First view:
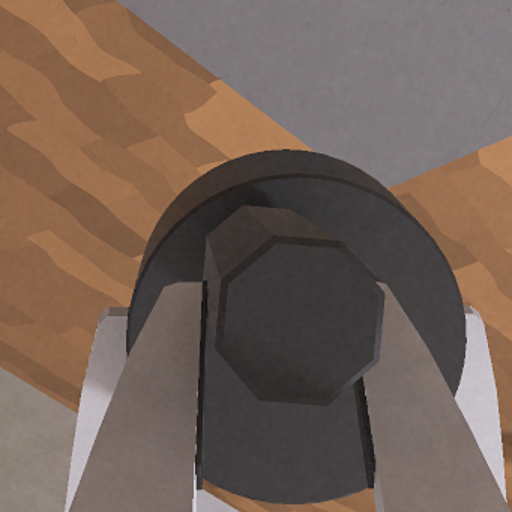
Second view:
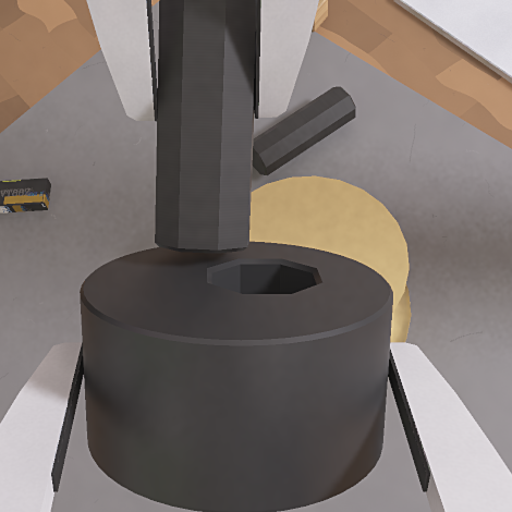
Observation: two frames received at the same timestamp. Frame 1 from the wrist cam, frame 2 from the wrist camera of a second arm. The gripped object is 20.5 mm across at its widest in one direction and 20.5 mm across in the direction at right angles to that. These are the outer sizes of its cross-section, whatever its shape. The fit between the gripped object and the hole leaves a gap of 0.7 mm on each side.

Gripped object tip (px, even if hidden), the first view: [260, 263]
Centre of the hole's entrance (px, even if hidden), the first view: [329, 321]
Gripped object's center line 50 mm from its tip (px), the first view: [288, 303]
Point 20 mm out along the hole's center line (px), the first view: [342, 355]
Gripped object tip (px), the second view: [202, 246]
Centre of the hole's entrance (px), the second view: [263, 275]
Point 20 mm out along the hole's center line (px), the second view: [265, 182]
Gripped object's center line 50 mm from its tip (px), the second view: [209, 16]
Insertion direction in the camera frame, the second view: [0.00, 0.96, 0.29]
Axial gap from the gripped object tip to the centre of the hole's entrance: 3.0 mm
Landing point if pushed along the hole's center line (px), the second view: [202, 259]
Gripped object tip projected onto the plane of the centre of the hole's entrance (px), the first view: [259, 259]
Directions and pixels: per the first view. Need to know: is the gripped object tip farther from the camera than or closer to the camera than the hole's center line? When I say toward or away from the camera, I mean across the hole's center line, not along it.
Closer
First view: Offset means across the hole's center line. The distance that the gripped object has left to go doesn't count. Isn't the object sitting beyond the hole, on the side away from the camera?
No
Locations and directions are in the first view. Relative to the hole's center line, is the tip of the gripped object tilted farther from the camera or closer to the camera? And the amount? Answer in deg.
Farther, 6°
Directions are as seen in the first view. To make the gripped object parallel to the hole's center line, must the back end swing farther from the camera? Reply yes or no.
Yes
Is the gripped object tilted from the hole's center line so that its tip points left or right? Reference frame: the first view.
Left
